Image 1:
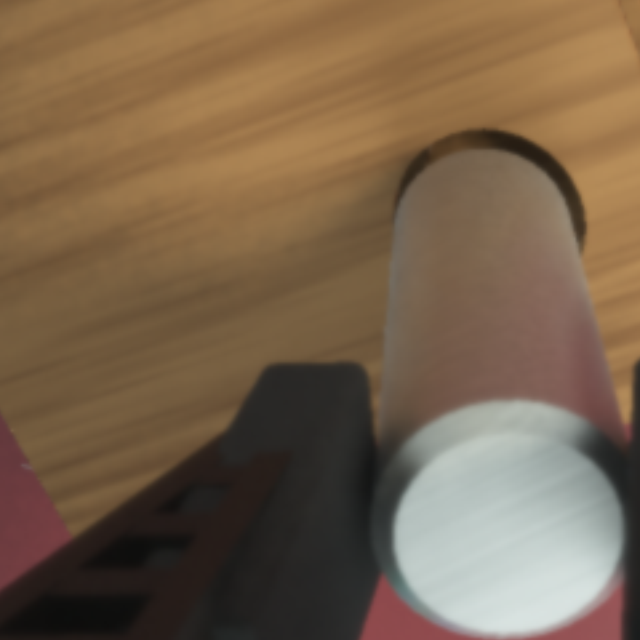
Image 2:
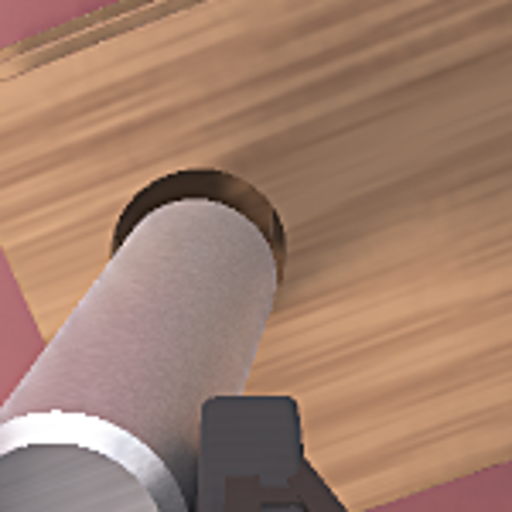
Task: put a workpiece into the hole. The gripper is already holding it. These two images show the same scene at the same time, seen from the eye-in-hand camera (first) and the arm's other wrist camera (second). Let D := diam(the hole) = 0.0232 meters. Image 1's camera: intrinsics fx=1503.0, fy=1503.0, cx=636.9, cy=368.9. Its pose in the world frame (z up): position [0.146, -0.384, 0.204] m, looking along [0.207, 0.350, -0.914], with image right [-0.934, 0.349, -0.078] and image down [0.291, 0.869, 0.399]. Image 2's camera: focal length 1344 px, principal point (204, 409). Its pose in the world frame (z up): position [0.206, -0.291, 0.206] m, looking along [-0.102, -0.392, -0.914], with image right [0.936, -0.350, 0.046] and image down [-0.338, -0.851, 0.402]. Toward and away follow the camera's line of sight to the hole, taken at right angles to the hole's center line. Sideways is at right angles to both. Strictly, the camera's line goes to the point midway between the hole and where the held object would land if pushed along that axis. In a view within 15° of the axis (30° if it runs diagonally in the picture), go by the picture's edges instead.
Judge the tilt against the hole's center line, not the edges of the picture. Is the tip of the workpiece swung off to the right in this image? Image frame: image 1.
No.
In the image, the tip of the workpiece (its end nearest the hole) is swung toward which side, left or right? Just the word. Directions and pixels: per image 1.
left
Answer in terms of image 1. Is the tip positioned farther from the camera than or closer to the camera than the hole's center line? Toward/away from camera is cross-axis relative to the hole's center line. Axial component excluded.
closer
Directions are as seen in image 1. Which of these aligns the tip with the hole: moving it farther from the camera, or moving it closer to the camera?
farther
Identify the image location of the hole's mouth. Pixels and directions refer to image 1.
(489, 224)
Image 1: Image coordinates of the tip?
(482, 229)
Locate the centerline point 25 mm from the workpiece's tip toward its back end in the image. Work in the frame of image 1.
(489, 308)
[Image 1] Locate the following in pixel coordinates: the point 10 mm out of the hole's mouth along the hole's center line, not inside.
(474, 252)
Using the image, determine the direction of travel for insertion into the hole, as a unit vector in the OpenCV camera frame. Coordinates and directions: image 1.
[0.08, -0.40, 0.91]
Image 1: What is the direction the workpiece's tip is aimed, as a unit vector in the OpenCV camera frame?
[-0.12, -0.40, 0.91]
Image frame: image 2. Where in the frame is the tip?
(200, 273)
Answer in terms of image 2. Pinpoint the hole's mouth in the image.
(199, 255)
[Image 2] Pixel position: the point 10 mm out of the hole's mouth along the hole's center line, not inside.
(202, 279)
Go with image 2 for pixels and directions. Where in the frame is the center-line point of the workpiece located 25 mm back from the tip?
(164, 340)
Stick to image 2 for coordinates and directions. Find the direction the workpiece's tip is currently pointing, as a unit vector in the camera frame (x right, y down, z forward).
[0.15, -0.39, 0.91]
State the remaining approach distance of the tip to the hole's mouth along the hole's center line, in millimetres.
4.6 mm
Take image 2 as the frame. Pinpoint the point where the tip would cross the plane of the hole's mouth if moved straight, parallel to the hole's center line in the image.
(198, 262)
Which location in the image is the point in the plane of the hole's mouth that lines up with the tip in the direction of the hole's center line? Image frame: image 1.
(489, 217)
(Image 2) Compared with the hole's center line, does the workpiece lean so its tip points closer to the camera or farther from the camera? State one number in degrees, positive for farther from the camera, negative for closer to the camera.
2
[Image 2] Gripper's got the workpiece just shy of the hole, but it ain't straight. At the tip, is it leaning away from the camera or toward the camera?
Away
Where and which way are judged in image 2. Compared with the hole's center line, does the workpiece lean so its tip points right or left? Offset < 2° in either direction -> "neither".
right
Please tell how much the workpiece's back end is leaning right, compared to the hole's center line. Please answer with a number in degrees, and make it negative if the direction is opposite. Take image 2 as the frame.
-11
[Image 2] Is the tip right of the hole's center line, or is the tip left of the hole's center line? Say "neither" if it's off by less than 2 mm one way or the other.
neither
